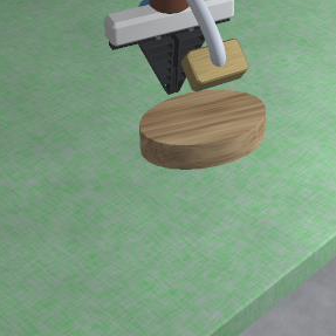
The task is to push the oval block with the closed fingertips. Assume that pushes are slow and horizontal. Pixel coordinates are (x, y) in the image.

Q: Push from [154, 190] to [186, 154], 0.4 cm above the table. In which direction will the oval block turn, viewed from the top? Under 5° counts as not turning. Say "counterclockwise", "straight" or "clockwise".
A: straight
